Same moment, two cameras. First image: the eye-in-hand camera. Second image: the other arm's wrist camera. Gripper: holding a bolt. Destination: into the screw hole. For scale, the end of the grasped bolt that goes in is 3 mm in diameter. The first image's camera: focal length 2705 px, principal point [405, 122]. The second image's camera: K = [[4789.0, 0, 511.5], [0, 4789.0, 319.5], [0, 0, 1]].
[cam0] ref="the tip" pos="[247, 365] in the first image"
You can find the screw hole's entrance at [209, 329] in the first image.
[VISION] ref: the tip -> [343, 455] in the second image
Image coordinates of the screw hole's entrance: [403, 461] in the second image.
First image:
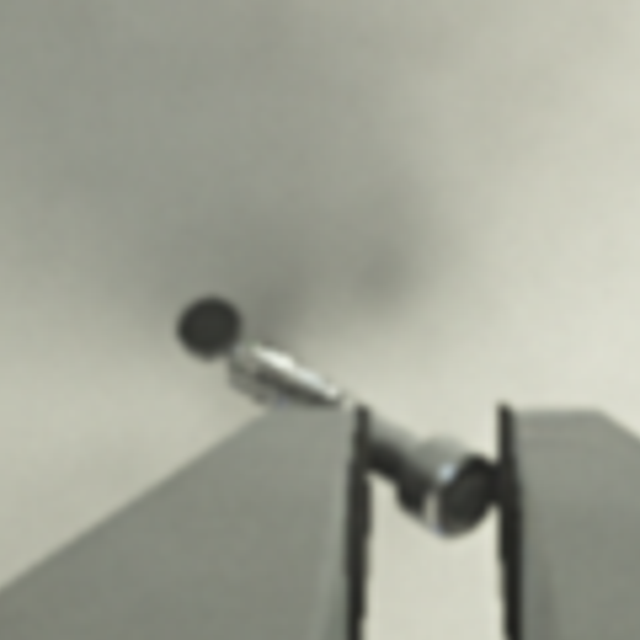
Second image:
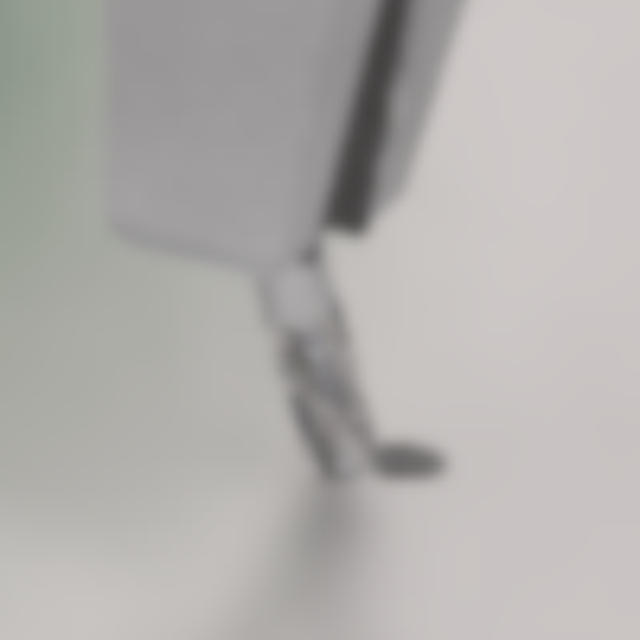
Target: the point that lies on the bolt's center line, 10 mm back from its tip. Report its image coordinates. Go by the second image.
[294, 284]
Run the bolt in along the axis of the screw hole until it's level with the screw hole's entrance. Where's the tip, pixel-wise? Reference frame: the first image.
[246, 361]
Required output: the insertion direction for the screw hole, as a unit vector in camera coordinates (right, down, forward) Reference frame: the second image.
[-0.07, 0.92, 0.39]
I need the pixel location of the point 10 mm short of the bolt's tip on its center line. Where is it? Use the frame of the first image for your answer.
[362, 435]
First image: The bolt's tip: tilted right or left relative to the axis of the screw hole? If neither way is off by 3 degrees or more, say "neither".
Left
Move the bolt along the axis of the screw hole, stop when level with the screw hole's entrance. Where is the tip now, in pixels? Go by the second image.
[342, 472]
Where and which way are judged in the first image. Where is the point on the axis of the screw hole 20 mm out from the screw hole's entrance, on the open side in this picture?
[264, 466]
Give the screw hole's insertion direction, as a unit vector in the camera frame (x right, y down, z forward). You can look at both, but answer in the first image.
[-0.19, -0.25, 0.95]
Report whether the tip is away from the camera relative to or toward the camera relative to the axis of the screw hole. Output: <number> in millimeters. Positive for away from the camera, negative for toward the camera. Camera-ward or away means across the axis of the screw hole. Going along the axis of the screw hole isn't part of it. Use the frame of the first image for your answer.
2.5
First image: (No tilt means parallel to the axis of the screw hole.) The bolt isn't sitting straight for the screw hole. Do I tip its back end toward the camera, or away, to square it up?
Toward
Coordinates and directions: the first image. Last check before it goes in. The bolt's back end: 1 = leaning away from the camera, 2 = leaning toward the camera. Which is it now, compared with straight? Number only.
1
